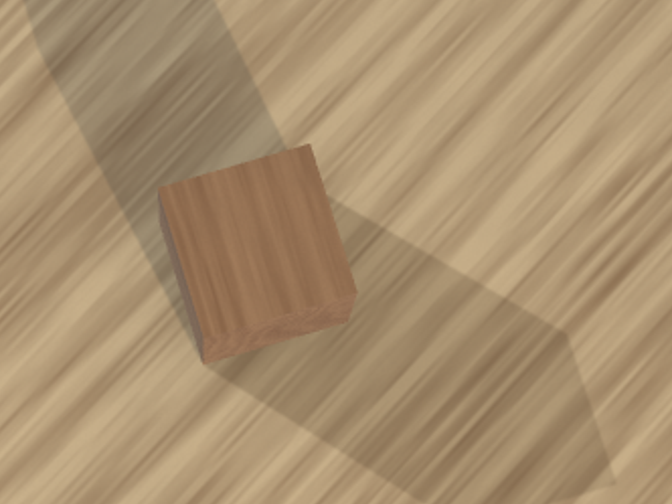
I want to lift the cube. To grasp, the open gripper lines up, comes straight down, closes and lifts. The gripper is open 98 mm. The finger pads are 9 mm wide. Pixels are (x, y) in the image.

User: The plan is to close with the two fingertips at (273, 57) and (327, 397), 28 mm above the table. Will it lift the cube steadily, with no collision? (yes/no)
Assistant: yes
